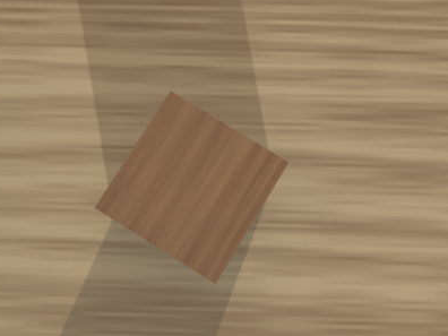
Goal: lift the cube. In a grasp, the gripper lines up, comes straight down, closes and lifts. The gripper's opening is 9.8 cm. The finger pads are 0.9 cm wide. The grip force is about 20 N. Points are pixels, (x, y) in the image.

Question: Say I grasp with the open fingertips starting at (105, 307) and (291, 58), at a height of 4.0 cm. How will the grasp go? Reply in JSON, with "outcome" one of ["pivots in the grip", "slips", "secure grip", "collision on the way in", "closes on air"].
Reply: {"outcome": "secure grip"}
